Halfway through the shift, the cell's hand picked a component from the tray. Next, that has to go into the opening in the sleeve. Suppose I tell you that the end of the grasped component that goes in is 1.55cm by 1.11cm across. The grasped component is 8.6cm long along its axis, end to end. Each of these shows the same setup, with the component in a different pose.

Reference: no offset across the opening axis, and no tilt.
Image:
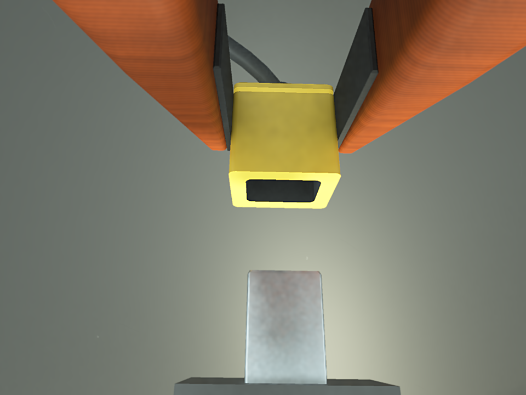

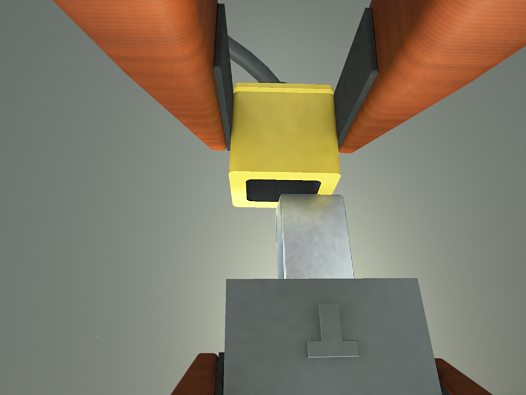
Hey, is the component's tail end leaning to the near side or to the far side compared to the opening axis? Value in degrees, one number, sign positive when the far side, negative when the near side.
-2
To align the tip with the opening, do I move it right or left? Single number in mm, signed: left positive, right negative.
6.3
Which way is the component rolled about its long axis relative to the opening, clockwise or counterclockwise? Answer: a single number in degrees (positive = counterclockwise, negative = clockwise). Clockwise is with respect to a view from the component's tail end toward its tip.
-3
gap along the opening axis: 1.7 mm

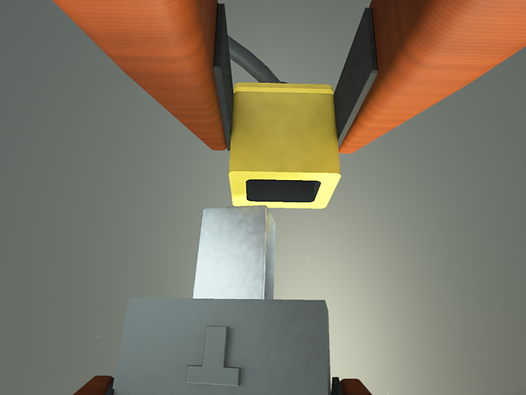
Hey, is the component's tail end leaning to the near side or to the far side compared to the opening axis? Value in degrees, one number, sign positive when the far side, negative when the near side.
0
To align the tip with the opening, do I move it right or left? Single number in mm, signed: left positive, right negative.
-10.0
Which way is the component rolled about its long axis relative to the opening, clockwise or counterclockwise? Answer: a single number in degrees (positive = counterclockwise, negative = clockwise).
13
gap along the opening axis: 5.8 mm

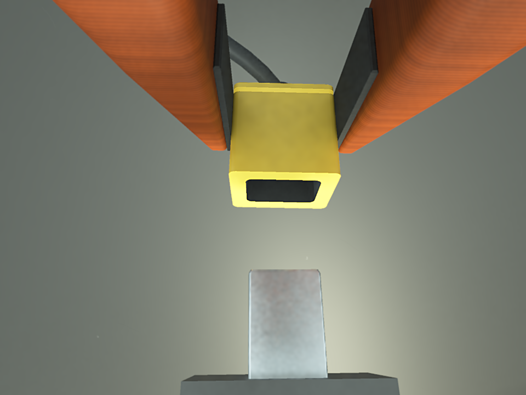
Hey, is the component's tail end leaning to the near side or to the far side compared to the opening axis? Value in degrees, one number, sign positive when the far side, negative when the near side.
0
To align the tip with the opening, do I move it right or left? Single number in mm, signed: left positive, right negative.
-0.1
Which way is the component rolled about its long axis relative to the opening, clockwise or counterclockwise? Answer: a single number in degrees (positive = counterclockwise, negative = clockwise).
-1
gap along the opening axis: 19.7 mm

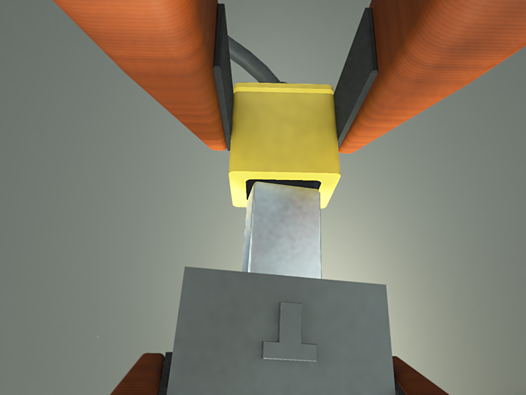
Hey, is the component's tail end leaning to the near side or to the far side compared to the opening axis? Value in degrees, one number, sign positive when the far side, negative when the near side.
0
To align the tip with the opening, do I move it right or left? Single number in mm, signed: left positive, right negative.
0.1
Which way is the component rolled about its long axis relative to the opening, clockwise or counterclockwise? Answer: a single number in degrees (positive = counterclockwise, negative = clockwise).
-9
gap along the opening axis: 1.7 mm
